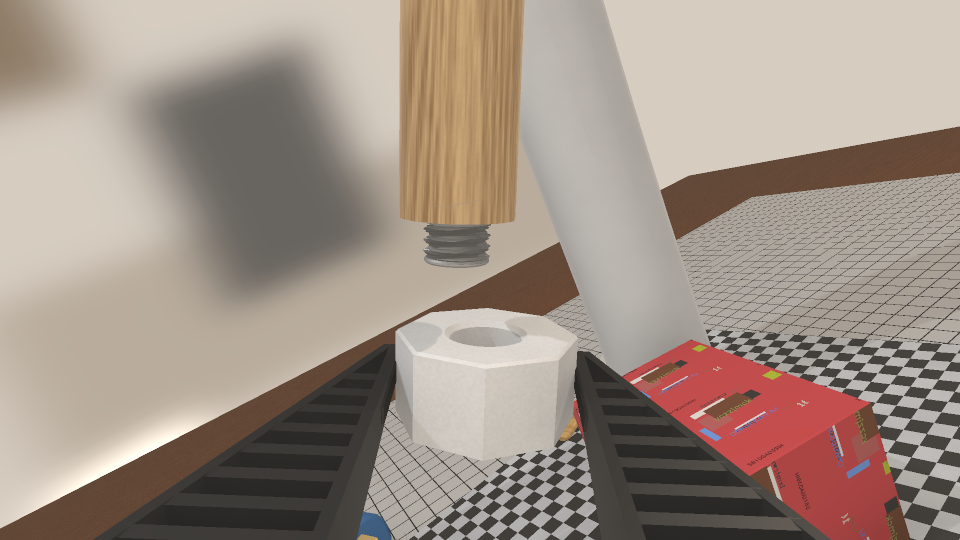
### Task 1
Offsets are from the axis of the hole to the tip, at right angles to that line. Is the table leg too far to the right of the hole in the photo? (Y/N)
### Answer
N
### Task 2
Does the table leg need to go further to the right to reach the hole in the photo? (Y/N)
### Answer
Y
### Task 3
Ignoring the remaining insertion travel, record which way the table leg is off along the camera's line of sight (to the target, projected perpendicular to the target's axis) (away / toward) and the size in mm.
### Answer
Away, 6.5 mm
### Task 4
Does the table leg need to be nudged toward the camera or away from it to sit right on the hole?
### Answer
Toward it
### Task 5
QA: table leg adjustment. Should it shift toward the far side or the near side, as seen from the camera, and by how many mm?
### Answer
Near side, 6.5 mm
